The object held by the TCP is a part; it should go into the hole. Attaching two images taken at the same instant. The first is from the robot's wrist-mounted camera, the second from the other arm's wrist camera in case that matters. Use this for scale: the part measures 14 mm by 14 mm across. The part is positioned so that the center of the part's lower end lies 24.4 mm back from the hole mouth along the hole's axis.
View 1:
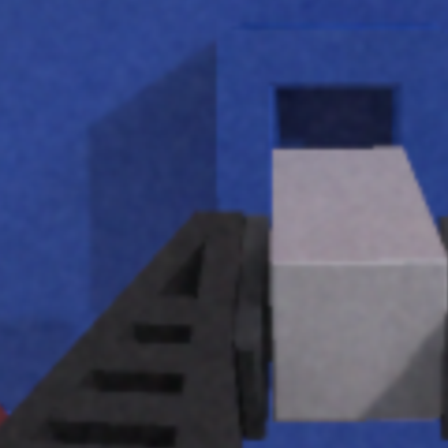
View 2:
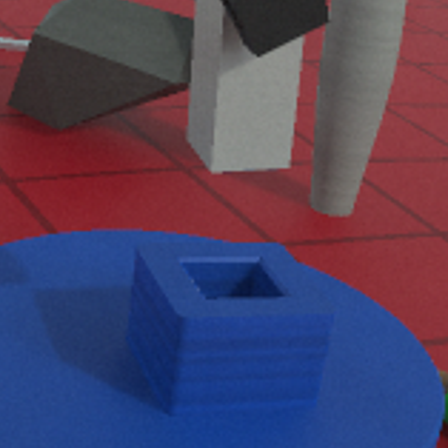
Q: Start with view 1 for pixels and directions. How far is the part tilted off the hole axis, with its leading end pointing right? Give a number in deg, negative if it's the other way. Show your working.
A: Leading end at (337, 210)
30 mm back along its center line: (353, 304)
If it were straight, that would be at (333, 277)
The difference has a component of 19.8 px right
At about 11.56 px/mm, that's 19.8 / 11.56 = 1.7 mm
Its back end leans asin(1.7 / 30) = 3° that way, so its leading end points left
Answer: -3
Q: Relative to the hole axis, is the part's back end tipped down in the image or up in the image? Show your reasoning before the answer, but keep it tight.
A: Leading end at (337, 210)
30 mm back along its center line: (353, 304)
If it were straight, that would be at (333, 277)
The difference has a component of 27.0 px down in the image
At about 11.08 px/mm, that's 27.0 / 11.08 = 2.4 mm
Its back end leans asin(2.4 / 30) = 5° that way, so its leading end points up in the image
Answer: down
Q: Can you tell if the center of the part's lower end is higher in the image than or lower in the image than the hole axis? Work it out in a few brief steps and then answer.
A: Leading end at (337, 210), hole at (334, 148)
Gap along the axis ≈ 24.4 mm
Pushed straight in, it lands at (340, 173)
Its miss has a component of 25.1 px down in the image
Scale that way ≈ 7.73 px/mm
Offset = 25.1 / 7.73 = 3.2 mm
Answer: lower
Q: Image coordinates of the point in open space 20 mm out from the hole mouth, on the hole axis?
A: (332, 174)
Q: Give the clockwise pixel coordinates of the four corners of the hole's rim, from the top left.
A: (274, 88), (395, 88), (394, 207), (274, 206)
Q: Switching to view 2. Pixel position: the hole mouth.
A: (233, 276)
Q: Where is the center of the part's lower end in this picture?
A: (237, 154)
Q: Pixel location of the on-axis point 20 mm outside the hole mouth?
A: (249, 176)
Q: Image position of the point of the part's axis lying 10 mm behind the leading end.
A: (241, 101)
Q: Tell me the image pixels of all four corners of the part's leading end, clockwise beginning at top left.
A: (186, 140), (261, 136), (289, 169), (211, 174)
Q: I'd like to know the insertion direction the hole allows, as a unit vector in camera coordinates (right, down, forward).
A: [-0.11, 0.79, 0.61]
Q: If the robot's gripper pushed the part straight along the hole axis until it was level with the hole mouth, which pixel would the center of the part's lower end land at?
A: (218, 278)
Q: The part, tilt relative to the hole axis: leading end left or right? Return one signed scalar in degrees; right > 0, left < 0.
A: 3
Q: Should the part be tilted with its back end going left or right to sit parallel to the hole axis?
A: right
